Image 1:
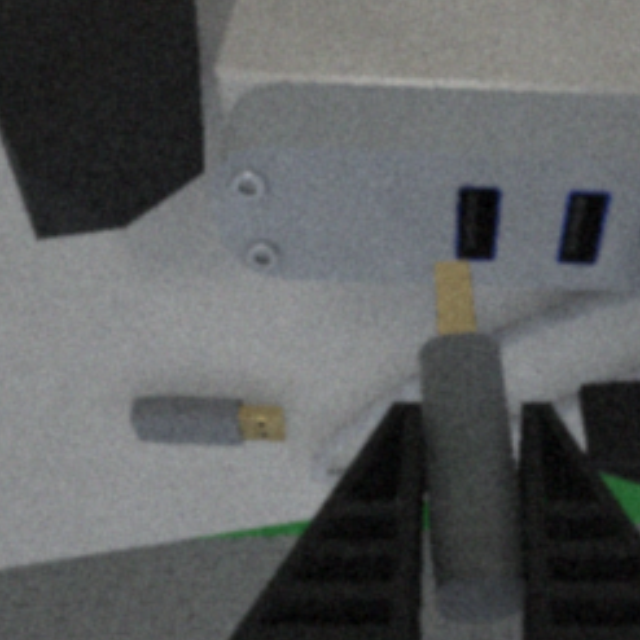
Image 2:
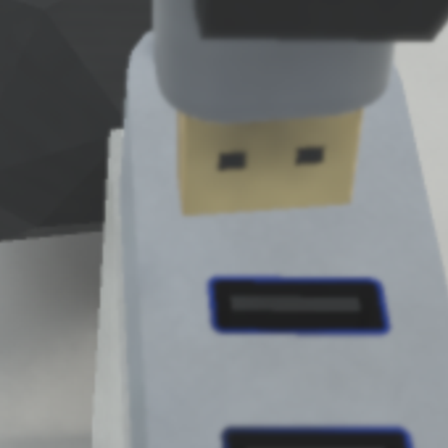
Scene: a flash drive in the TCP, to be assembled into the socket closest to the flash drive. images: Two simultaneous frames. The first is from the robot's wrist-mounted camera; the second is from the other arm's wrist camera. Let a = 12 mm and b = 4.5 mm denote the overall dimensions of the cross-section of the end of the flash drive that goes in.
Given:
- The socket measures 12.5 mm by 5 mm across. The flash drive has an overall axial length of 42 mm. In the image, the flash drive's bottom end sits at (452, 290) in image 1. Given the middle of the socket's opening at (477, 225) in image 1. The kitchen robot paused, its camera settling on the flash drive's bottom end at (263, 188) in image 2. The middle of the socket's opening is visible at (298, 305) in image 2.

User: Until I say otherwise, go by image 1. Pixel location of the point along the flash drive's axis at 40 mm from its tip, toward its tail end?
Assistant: (479, 586)
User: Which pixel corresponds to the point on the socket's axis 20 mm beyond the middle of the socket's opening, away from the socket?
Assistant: (478, 339)
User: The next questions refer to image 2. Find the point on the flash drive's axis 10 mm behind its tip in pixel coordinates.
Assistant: (269, 89)
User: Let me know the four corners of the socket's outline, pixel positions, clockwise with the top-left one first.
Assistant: (211, 279), (376, 281), (386, 331), (216, 330)
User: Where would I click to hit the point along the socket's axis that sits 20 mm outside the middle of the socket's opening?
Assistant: (337, 99)
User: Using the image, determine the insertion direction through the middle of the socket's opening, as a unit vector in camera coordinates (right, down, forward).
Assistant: [-0.08, 0.68, 0.73]
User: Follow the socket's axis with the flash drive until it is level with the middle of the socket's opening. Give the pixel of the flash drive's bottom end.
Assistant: (249, 273)
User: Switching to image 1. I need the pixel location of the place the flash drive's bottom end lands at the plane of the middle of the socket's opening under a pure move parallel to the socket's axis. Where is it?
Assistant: (453, 243)
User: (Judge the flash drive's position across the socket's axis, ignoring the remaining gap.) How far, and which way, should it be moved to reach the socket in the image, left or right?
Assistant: 3.3 mm right
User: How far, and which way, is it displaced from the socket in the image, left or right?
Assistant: 3.3 mm left
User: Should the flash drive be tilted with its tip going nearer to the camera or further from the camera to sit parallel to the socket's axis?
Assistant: Further
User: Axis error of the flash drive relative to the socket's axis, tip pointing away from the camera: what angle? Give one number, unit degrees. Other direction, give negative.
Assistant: -5
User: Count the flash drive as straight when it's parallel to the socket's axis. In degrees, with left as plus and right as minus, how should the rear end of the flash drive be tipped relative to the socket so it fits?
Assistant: +5°
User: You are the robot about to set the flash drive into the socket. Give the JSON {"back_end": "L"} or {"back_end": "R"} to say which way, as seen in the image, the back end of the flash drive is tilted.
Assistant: {"back_end": "R"}
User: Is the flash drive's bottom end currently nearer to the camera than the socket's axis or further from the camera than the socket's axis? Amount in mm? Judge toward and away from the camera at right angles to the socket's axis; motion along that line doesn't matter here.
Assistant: Further, 3.2 mm
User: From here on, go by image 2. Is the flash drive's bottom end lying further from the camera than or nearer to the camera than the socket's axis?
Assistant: Further
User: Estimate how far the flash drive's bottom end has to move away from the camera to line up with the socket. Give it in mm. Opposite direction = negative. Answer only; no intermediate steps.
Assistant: -2.3
